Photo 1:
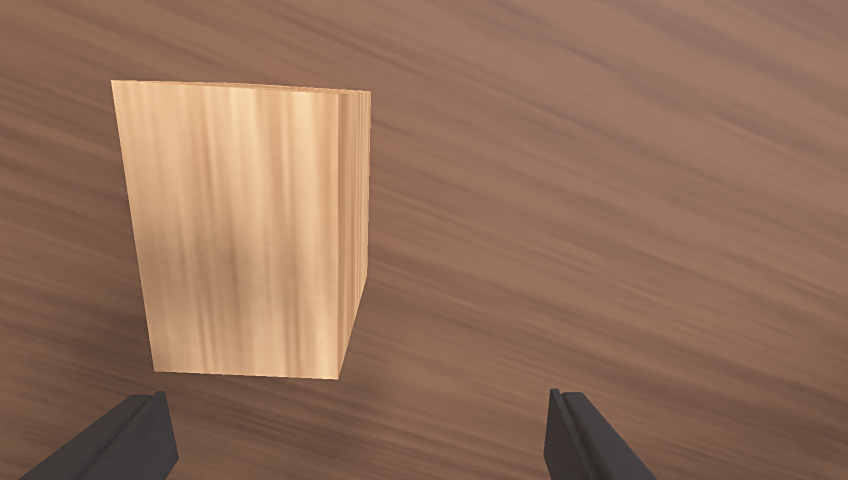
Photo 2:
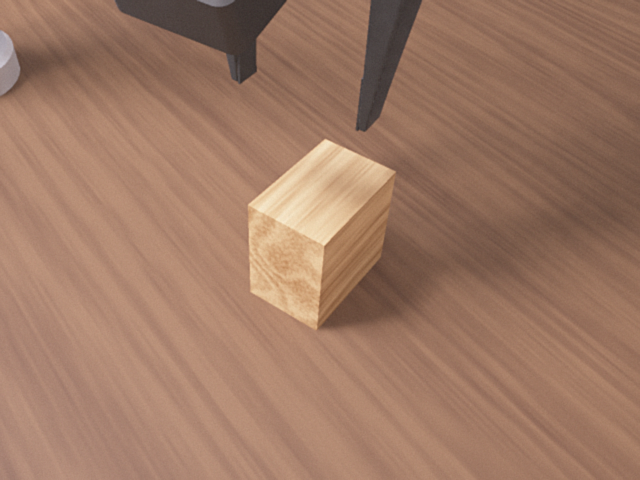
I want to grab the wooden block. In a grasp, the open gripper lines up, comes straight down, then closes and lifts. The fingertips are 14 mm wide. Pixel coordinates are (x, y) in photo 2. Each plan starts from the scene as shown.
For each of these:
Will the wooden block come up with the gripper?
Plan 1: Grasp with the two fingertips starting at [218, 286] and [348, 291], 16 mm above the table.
No.
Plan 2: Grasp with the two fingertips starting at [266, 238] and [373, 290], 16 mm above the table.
Yes.
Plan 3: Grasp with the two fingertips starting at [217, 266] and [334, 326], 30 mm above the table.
No.
